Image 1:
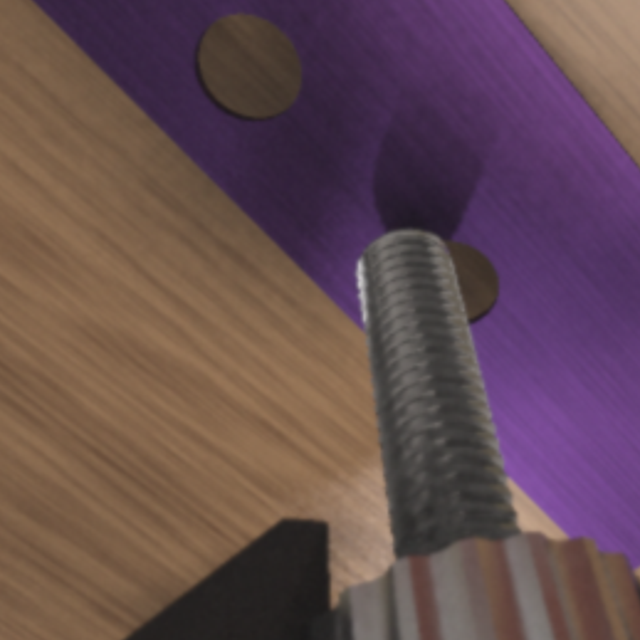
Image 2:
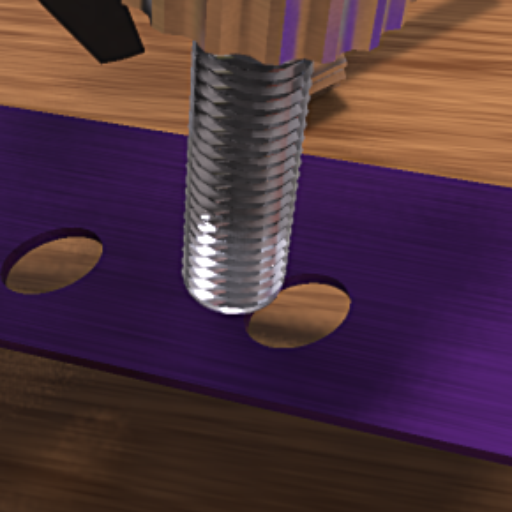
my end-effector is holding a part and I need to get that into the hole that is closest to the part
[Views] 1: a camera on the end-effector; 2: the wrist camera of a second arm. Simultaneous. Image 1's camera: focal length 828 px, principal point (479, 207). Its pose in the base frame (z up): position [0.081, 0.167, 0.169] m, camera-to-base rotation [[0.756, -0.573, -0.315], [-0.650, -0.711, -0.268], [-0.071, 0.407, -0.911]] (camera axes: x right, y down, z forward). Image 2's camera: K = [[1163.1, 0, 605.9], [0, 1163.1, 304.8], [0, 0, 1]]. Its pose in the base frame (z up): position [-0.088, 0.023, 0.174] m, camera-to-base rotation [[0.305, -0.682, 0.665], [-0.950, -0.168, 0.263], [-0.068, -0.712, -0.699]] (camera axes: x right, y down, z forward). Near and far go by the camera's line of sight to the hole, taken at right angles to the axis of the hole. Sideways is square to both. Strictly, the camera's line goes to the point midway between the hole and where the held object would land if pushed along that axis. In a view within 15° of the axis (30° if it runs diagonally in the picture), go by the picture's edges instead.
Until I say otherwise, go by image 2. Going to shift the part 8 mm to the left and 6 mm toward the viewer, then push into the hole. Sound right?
Not yet. That move goes the wrong way. Tilt the part's rear end 16.8 deg to the left and 13.0 deg away from the viewer, pivoting on its tip. Shift the part 8 mm to the right and 6 mm toward the viewer. Then push it straight in.
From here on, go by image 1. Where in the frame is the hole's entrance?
(449, 285)
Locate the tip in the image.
(404, 263)
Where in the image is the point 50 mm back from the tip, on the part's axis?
(457, 538)
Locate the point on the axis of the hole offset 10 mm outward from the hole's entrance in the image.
(443, 315)
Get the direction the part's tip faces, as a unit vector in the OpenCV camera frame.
[-0.20, -0.61, 0.77]
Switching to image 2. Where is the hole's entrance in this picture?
(297, 309)
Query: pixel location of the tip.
(233, 279)
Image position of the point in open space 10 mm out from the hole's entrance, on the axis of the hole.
(281, 265)
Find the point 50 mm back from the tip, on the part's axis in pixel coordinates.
(255, 35)
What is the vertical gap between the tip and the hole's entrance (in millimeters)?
5 mm
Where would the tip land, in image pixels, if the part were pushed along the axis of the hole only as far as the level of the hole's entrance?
(243, 302)
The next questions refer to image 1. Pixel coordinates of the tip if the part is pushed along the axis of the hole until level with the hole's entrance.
(409, 248)
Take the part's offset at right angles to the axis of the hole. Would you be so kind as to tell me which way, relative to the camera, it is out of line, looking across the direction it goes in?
Toward the camera
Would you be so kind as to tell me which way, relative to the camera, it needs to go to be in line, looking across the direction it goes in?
Away from the camera
